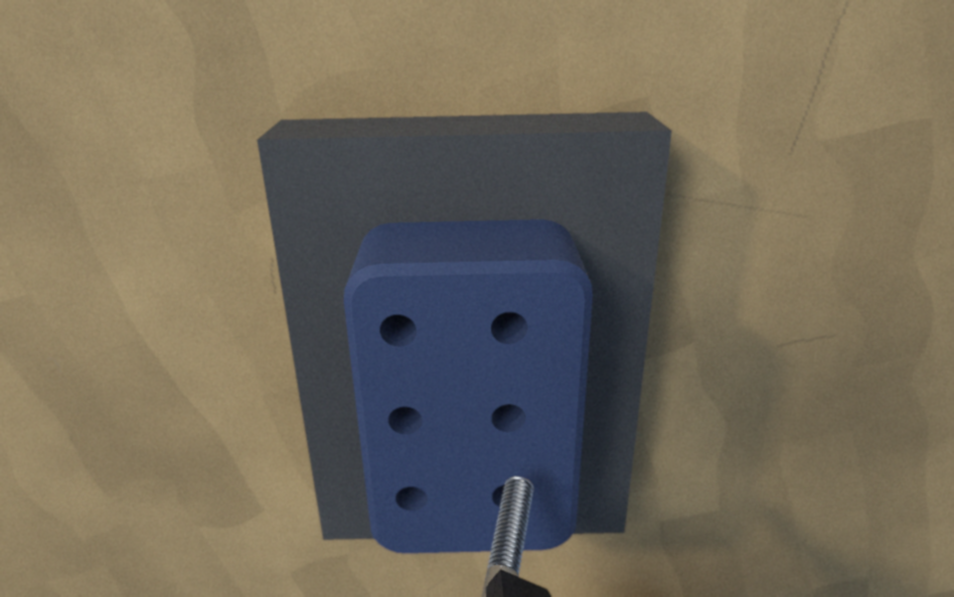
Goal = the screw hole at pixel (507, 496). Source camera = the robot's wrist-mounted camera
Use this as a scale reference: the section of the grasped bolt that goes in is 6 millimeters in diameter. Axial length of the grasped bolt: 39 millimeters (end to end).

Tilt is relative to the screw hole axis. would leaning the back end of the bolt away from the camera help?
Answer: no
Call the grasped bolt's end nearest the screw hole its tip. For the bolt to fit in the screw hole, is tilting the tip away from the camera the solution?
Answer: Yes
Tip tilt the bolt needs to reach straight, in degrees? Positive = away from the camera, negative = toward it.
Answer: +11°
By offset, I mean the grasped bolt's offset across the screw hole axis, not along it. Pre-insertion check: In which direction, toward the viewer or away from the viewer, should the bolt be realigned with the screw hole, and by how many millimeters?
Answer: Away from the viewer, 11.5 mm
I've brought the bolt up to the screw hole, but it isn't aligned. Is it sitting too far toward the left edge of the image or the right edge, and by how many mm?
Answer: The right edge, 2.7 mm
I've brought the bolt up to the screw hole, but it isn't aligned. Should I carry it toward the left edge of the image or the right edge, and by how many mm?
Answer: The left edge, 2.7 mm
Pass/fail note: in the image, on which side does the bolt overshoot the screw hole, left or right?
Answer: Right
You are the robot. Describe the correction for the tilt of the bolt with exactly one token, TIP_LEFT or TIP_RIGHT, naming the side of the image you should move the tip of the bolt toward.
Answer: TIP_LEFT
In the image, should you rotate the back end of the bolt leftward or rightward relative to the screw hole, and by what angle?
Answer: Rightward, 14°
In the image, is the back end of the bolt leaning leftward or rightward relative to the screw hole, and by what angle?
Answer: Leftward, 14°
